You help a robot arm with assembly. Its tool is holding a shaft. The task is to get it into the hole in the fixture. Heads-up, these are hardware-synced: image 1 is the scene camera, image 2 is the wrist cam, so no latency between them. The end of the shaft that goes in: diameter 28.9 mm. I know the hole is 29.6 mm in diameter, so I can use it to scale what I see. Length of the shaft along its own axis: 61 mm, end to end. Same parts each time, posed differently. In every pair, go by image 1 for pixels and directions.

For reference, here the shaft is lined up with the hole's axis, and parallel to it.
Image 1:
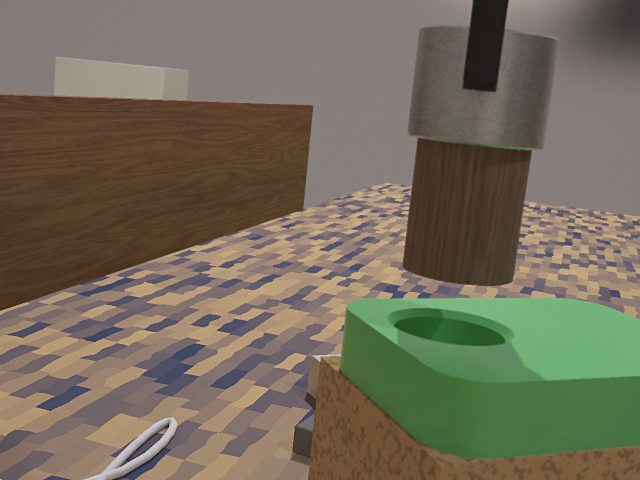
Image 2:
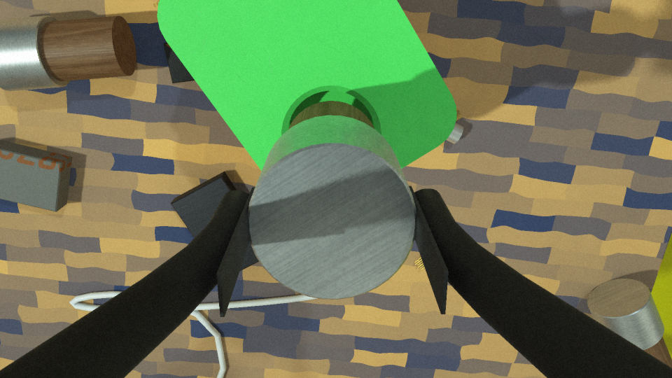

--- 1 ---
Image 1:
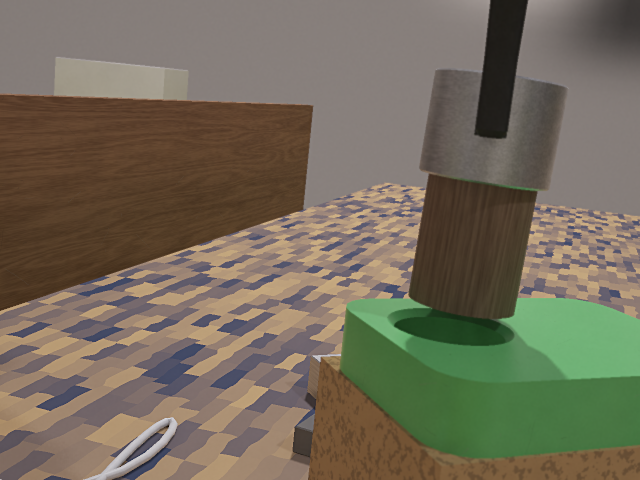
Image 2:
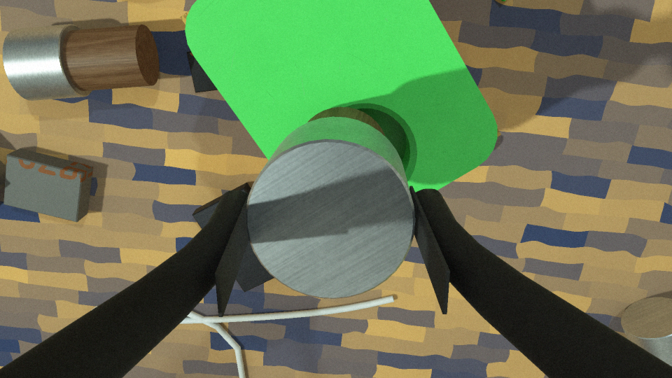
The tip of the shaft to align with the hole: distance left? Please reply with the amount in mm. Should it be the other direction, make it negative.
2.0

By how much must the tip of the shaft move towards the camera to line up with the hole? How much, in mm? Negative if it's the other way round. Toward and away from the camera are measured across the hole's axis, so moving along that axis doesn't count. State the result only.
7.2

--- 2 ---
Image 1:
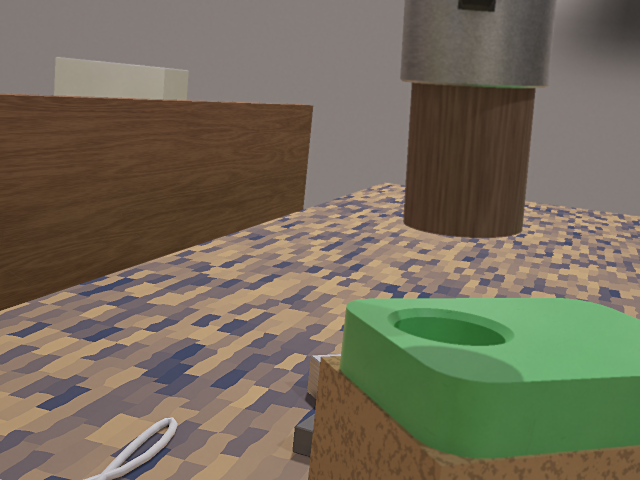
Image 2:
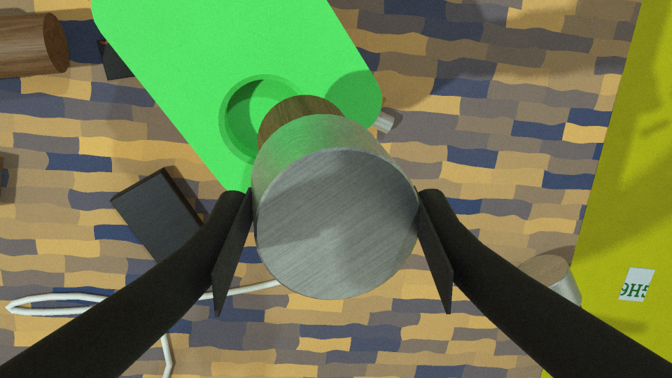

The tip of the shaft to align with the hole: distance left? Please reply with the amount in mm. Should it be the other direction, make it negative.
-0.3

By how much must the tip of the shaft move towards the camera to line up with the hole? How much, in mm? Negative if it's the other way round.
-11.7

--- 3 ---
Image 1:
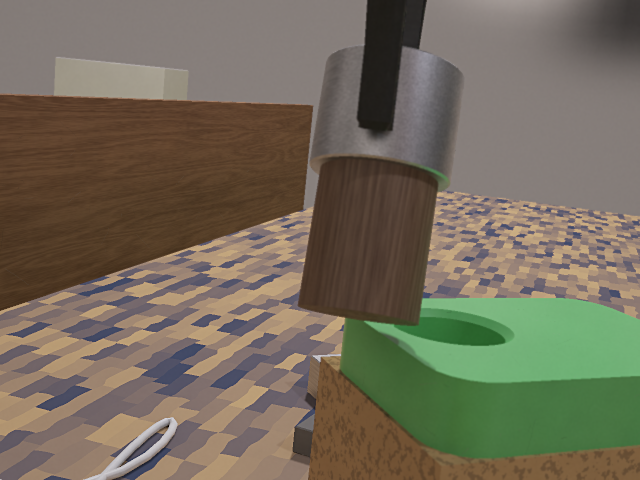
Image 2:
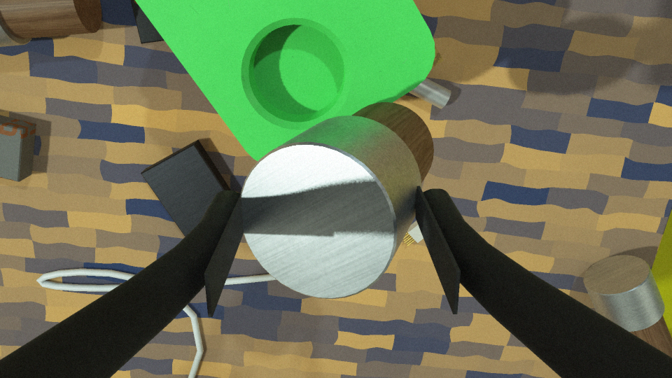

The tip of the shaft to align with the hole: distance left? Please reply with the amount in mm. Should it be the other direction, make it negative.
-23.1

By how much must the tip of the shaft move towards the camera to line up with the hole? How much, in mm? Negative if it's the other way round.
-25.9
